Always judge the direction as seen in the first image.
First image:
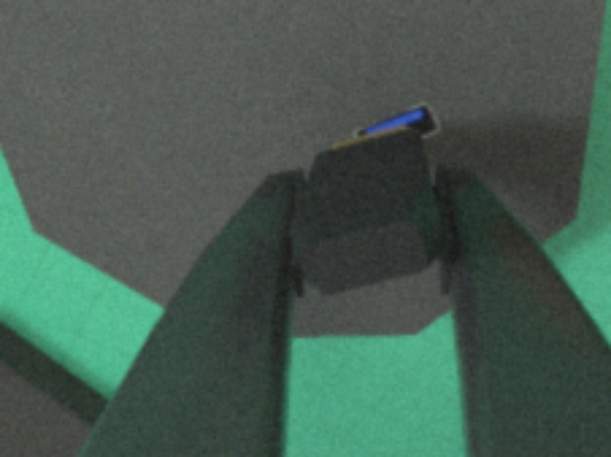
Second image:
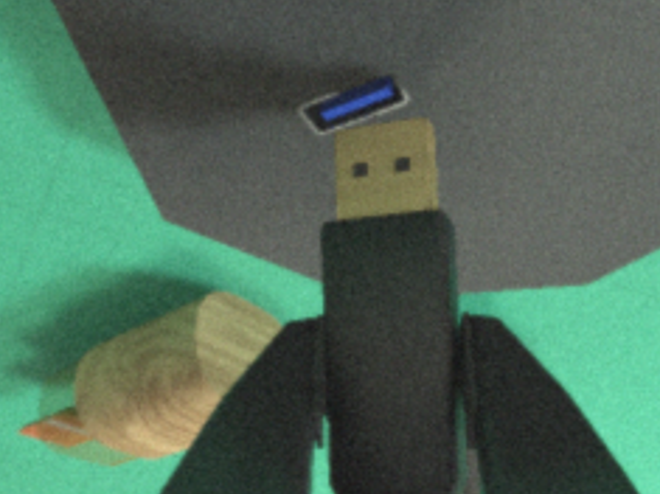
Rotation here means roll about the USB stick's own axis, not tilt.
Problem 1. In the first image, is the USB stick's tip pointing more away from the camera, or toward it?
away

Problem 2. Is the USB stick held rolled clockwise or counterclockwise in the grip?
counterclockwise

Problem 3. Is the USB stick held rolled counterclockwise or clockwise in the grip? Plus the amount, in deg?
15 deg counterclockwise

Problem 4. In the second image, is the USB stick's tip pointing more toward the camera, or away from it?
away
